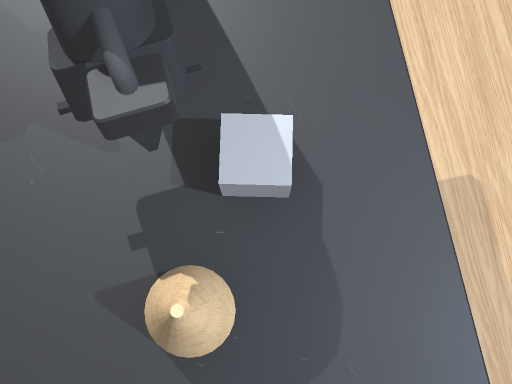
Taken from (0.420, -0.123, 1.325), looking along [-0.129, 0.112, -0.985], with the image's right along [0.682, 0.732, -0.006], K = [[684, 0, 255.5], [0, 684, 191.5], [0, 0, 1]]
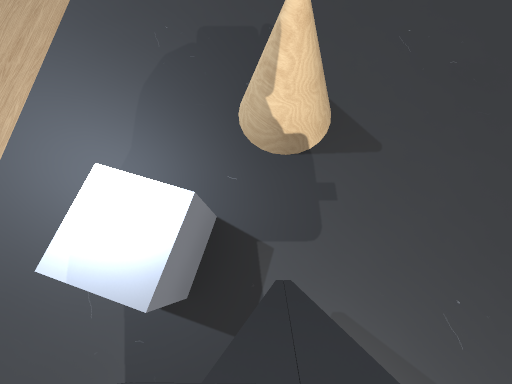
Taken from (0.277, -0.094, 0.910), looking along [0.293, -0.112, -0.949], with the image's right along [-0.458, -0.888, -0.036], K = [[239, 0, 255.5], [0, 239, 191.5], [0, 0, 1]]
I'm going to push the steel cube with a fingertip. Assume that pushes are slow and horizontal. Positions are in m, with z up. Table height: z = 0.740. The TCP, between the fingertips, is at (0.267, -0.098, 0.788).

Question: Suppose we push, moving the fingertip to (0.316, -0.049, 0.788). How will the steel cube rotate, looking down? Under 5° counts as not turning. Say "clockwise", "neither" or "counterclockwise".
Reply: neither

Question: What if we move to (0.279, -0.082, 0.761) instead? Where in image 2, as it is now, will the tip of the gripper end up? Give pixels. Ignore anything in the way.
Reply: (245, 276)

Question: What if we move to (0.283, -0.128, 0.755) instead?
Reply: (307, 235)

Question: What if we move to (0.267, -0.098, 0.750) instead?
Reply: (278, 281)

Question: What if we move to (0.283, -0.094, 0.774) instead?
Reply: (259, 259)

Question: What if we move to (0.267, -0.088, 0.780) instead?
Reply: (265, 293)

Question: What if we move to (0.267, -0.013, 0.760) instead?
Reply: (142, 358)
